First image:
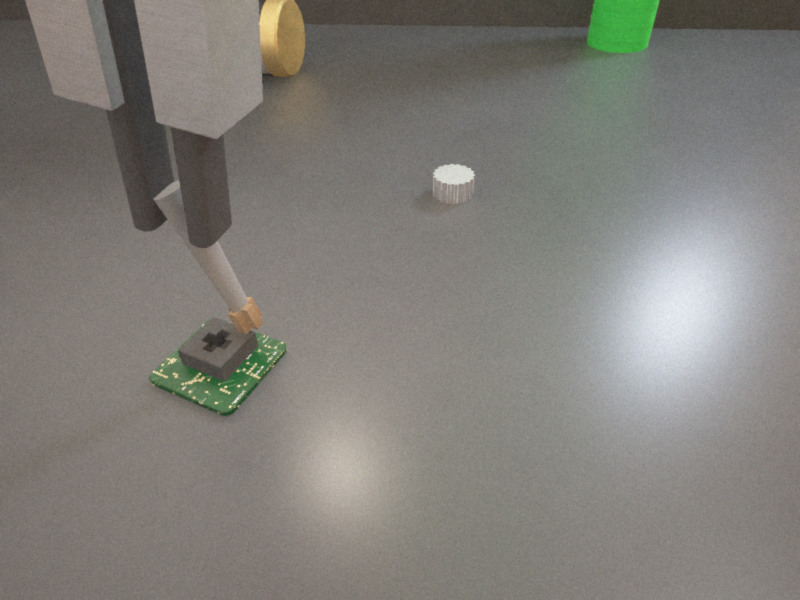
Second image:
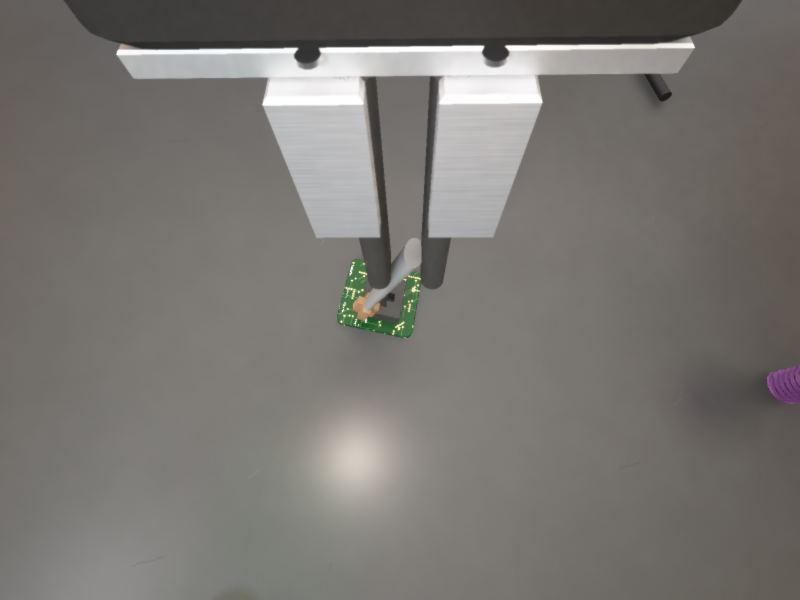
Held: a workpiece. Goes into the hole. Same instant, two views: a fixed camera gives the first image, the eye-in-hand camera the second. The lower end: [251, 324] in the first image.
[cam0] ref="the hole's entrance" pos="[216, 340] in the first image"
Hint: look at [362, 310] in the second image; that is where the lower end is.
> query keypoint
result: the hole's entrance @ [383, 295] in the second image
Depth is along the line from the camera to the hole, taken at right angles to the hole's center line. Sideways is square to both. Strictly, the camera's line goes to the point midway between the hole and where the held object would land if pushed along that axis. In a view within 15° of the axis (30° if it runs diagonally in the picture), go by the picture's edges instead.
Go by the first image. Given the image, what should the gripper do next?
Tilt the workpiece's top 12° to the right and 9° nearer to the camera, pivoting on its lower end. Shift the workpiece 15.3 mm to the left and 0.8 mm nearer to the camera. Then slide it straight in.

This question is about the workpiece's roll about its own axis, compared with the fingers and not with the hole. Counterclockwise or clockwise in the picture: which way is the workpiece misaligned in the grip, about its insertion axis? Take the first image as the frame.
clockwise
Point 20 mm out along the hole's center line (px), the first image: [204, 304]
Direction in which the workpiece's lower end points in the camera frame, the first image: [0.28, 0.76, 0.59]
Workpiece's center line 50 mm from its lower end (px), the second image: [398, 269]
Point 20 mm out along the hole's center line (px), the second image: [387, 279]
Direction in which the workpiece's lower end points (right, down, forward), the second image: [-0.39, 0.39, 0.83]
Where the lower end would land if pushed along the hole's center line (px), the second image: [362, 311]
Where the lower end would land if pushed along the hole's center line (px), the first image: [252, 328]

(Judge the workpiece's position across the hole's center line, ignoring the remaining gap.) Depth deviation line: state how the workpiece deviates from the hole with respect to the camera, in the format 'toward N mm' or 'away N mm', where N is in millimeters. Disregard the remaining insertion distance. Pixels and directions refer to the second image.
toward 11.7 mm

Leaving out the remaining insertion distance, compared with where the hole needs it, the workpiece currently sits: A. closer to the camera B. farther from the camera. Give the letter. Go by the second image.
A

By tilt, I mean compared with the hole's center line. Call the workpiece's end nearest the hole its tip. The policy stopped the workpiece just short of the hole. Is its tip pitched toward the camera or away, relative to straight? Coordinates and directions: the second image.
Its tip is pitched toward the camera.

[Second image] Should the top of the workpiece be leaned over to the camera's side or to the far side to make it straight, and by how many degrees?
To the camera's side, 3 degrees.

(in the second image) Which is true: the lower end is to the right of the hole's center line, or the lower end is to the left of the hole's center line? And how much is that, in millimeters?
Left, 9.8 mm

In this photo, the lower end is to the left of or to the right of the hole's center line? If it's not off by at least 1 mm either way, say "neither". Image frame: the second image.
Left
